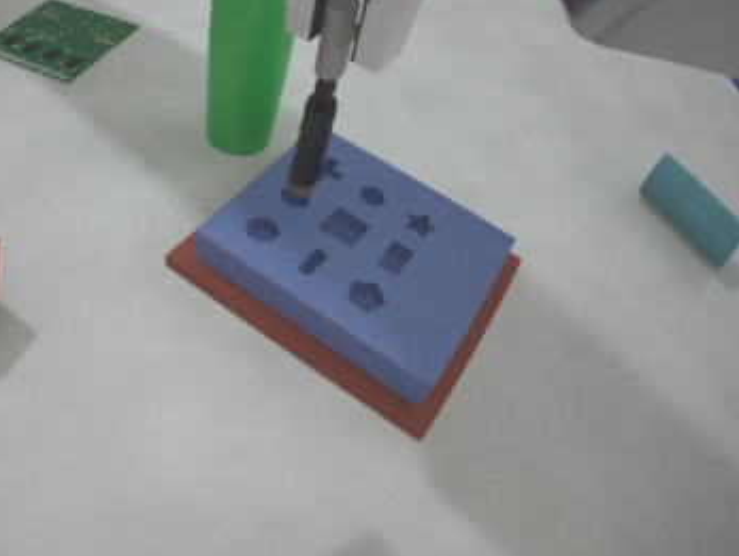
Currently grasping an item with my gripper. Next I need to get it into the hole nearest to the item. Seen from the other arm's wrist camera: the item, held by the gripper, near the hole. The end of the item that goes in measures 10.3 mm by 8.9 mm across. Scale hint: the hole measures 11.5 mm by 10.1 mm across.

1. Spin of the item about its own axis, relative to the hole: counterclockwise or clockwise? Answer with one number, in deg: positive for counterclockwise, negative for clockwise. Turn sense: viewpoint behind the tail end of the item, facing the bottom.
8
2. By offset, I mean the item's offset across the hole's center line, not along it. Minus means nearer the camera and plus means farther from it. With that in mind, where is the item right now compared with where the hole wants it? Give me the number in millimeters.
-2.3 mm
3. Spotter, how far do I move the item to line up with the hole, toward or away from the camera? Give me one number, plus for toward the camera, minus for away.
-2.3 mm
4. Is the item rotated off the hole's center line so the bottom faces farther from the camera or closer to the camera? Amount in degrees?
0°
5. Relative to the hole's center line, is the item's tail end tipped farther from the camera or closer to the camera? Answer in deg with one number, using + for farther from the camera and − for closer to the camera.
0
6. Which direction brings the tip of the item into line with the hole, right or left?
left
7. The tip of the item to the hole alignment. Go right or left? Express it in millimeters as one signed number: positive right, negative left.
-1.2
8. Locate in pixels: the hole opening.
[295, 197]
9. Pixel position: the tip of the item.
[301, 188]
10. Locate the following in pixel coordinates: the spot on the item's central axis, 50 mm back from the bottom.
[328, 72]
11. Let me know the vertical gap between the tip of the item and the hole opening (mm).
7.3 mm
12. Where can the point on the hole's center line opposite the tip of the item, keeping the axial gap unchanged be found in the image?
[299, 183]
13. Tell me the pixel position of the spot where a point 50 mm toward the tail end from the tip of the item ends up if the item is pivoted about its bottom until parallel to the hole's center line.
[329, 72]
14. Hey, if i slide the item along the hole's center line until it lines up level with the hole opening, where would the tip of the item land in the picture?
[297, 202]
